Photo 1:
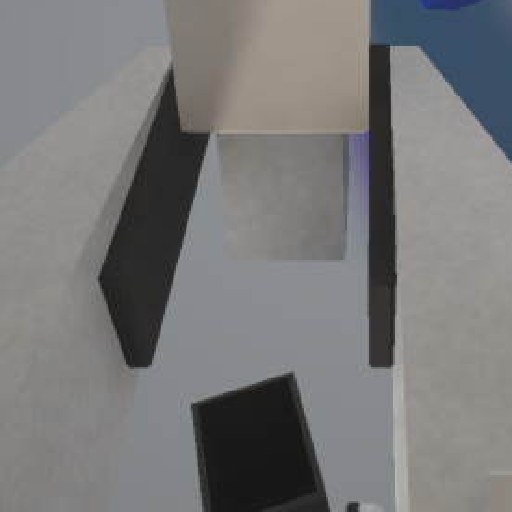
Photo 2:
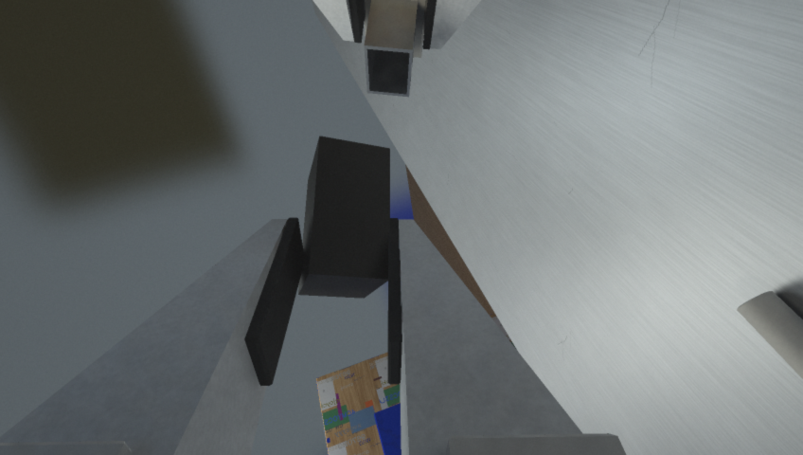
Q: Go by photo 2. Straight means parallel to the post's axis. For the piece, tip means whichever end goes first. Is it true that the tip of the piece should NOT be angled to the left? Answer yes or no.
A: yes
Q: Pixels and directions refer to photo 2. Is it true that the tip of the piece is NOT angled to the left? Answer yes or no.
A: no
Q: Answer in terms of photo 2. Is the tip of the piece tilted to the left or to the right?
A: The tip is tilted to the left.
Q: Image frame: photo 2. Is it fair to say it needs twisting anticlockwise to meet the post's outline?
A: Yes
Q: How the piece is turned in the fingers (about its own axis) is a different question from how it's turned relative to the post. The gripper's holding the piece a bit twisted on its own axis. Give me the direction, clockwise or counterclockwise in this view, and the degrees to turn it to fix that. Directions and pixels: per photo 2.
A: Counterclockwise, 17°
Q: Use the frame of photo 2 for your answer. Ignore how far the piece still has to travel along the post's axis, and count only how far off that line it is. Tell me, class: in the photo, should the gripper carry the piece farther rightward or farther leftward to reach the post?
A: It should carry it farther rightward.
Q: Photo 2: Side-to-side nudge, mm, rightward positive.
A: 7.5 mm
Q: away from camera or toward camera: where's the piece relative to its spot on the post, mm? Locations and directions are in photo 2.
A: toward camera, 5.8 mm
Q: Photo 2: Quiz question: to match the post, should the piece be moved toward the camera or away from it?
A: Away from it
